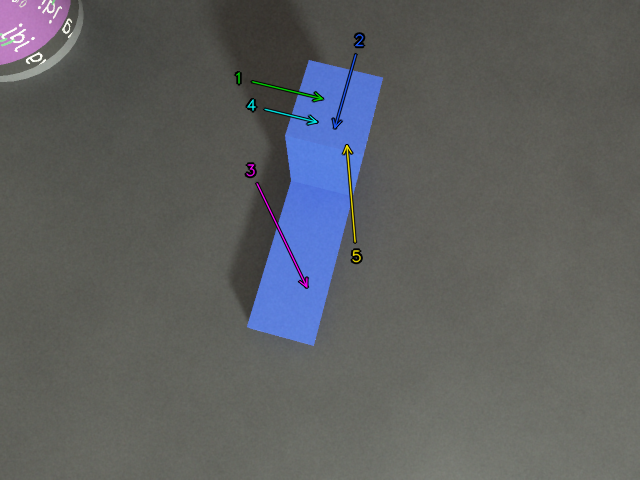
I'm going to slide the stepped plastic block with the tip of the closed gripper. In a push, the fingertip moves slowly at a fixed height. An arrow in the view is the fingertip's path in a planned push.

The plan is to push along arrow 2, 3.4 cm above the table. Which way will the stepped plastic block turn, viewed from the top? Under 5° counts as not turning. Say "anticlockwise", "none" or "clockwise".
none
